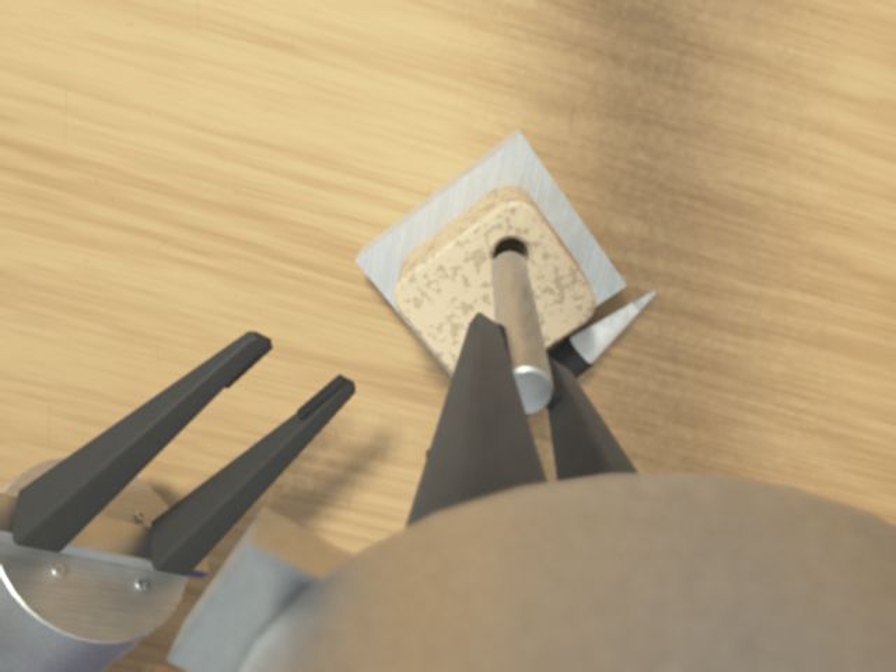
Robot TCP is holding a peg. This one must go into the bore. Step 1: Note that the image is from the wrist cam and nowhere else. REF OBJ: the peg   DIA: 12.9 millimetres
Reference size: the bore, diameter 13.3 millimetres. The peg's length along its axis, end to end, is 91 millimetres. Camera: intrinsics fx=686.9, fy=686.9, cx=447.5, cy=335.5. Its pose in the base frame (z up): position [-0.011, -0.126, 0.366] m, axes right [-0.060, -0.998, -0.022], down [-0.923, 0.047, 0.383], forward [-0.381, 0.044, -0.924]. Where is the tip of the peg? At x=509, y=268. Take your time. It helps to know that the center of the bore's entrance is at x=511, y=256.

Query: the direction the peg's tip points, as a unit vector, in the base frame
[0.03, -0.02, -1.00]
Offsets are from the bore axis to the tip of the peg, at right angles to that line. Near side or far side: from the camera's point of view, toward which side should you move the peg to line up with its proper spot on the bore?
Near side
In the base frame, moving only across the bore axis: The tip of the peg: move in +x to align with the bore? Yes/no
yes
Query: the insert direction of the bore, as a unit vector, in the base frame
[0.00, 0.00, -1.00]
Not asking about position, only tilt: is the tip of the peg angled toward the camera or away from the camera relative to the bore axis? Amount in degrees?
2° toward
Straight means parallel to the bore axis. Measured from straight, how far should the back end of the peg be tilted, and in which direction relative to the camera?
2°, toward the camera
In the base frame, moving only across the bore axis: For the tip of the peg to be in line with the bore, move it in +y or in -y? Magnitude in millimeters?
1 mm -y
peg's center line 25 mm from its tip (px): x=512, y=293
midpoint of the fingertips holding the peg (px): x=520, y=346
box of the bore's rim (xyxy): [493, 239, 529, 274]
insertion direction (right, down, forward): [0.02, -0.38, 0.92]
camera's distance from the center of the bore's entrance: 25.5 cm
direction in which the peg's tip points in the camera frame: [0.04, -0.41, 0.91]
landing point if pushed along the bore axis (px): x=508, y=261
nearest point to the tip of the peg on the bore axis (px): x=512, y=263
